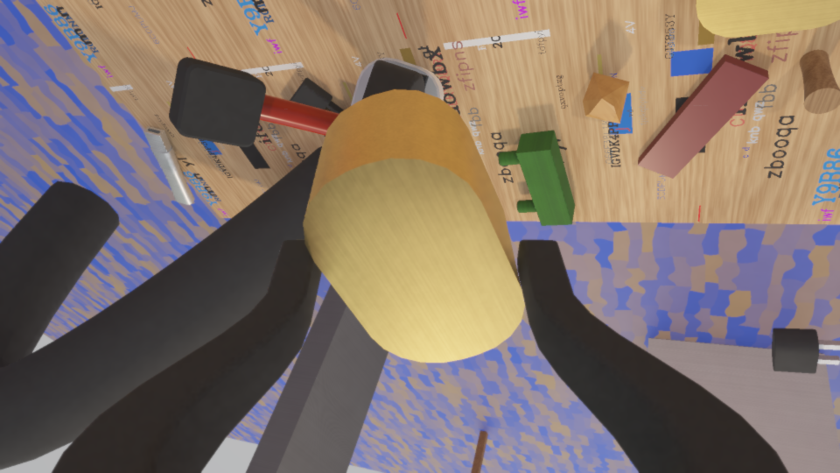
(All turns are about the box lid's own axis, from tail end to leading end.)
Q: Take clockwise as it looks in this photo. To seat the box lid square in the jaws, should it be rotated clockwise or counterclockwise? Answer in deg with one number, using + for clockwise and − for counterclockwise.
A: 24
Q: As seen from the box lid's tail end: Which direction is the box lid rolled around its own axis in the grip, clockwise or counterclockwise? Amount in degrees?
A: counterclockwise, 24 degrees
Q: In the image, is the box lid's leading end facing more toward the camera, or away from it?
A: away
